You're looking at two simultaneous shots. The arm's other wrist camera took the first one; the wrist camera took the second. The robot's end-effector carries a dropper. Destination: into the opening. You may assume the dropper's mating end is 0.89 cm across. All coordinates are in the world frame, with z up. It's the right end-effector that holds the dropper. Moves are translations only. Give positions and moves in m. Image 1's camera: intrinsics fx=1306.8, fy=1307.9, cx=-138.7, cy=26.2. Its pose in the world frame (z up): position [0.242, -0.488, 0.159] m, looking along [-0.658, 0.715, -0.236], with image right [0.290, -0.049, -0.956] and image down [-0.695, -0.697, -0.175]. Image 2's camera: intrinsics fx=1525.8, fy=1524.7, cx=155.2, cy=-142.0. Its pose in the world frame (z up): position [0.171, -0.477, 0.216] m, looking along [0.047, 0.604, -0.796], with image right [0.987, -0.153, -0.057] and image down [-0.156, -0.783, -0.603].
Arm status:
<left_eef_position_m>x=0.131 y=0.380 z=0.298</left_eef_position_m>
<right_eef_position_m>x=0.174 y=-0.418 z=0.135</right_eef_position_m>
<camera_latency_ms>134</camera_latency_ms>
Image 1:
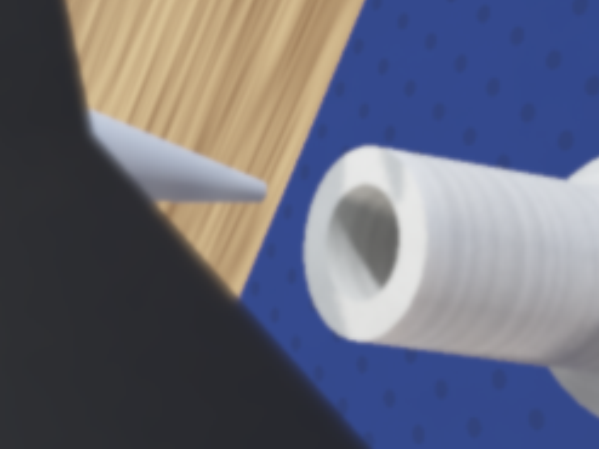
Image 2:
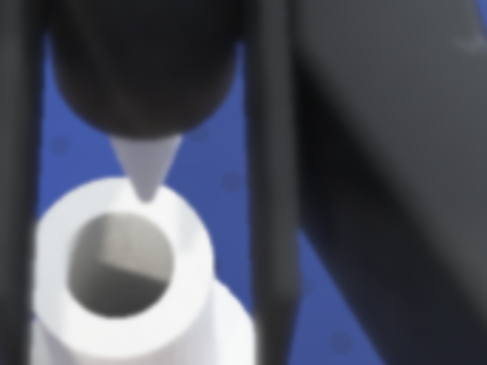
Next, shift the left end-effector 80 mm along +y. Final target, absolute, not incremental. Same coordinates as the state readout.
x=0.131 y=0.460 z=0.298
